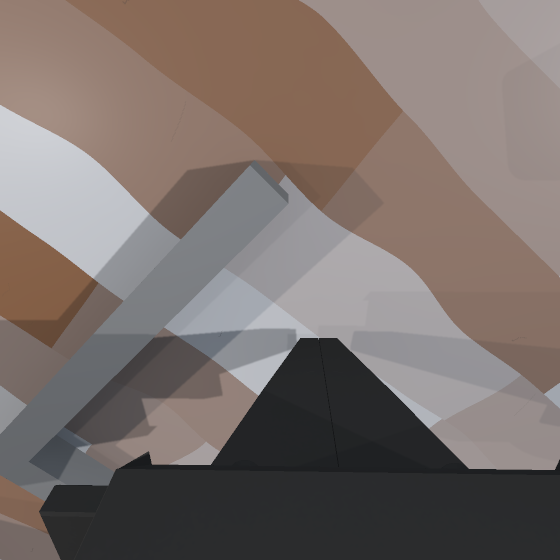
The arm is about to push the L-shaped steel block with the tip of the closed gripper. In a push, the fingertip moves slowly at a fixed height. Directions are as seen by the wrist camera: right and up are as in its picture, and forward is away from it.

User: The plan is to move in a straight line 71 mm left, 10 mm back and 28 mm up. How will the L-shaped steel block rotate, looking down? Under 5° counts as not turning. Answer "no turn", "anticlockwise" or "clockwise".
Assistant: anticlockwise

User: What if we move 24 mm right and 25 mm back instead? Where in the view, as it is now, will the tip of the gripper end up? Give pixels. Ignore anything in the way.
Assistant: (419, 362)

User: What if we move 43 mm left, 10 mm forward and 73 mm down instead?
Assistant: (194, 546)
